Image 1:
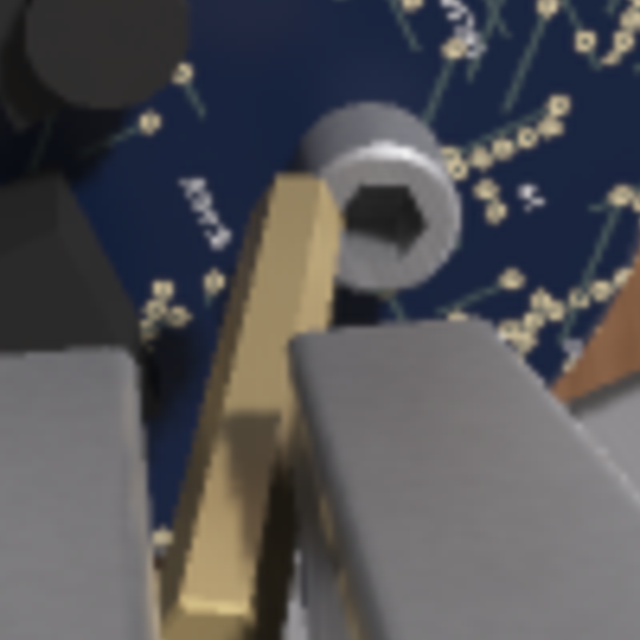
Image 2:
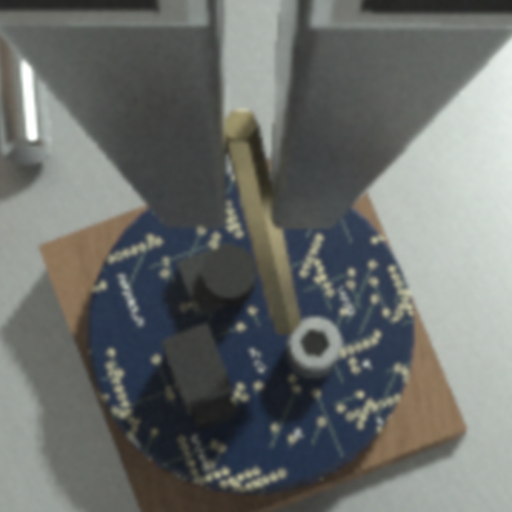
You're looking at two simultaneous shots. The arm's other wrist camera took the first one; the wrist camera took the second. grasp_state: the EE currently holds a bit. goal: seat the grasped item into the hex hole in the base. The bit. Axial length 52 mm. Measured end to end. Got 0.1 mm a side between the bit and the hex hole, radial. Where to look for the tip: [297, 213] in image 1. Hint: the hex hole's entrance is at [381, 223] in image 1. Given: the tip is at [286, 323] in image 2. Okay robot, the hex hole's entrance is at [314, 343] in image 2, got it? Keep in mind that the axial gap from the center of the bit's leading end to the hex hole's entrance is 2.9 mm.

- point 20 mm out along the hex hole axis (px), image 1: [437, 416]
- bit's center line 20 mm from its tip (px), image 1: [271, 343]
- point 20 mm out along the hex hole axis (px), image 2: [324, 305]
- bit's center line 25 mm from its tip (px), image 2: [267, 241]
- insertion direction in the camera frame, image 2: [0.00, 0.14, 0.99]
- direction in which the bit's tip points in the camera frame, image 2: [0.12, 0.28, 0.95]
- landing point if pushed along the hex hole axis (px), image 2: [285, 328]
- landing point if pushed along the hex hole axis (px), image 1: [291, 189]
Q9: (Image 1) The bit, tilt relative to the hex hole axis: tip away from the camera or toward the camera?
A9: away
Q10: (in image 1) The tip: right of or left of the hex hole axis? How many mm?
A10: 4 mm left
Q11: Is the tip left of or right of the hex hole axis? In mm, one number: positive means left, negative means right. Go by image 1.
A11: +4
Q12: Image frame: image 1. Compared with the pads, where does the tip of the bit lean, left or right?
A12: right
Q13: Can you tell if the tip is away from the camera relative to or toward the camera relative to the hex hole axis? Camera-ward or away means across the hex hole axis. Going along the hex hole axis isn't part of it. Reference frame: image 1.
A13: toward
